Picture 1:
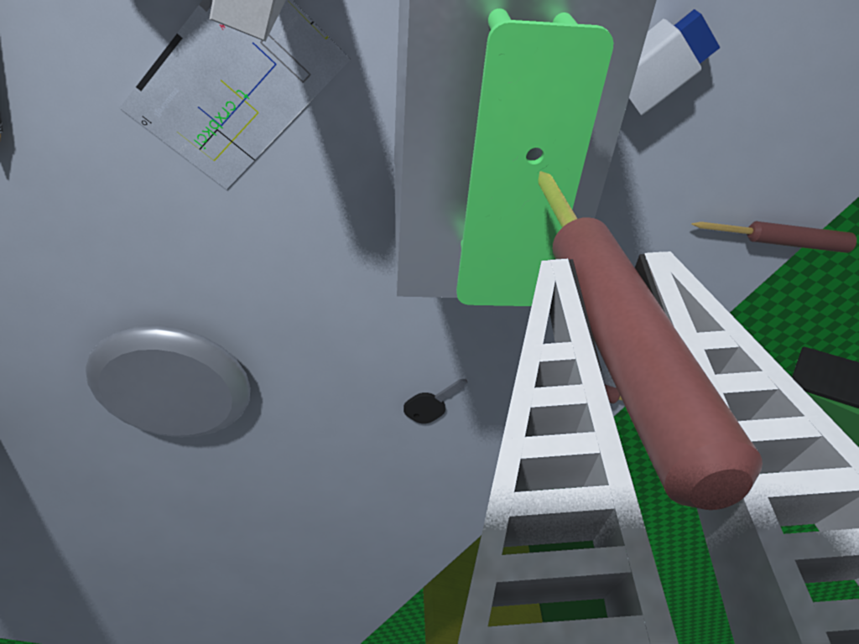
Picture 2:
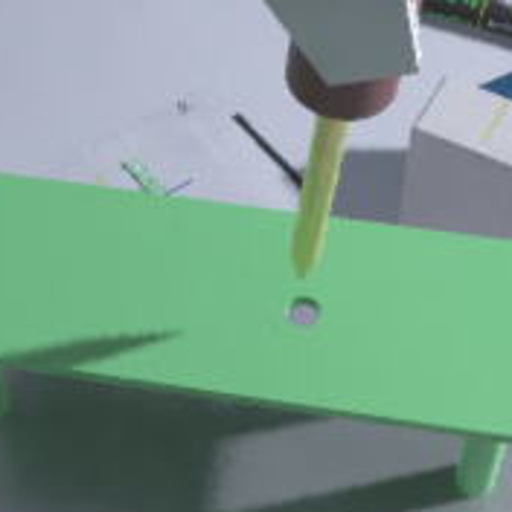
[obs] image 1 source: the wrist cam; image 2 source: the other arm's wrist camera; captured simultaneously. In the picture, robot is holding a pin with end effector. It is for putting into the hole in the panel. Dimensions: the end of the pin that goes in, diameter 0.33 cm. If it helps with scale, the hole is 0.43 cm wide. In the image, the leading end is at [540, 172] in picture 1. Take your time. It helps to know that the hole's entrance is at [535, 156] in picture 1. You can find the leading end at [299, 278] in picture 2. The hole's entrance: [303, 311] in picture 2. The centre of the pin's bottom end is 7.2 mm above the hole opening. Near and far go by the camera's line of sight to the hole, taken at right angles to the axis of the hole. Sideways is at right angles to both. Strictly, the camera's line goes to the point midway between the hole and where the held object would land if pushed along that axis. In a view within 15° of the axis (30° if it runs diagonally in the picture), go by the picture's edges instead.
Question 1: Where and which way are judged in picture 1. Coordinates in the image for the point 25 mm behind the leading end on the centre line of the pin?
[567, 220]

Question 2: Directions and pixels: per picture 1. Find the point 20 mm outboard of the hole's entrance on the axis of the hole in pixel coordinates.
[552, 198]

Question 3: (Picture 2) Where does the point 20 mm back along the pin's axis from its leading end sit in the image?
[321, 173]

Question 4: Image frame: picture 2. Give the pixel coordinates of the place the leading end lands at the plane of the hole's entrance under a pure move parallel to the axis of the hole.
[298, 311]

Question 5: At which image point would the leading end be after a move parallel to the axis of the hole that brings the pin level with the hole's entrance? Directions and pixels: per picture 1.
[534, 158]

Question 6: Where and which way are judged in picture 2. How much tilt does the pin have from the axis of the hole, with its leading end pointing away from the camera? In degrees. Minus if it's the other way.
1

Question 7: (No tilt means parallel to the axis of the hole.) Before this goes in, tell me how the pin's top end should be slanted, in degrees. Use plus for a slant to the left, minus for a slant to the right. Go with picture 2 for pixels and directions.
+6°

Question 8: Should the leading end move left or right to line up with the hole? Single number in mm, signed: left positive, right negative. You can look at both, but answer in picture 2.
-0.5
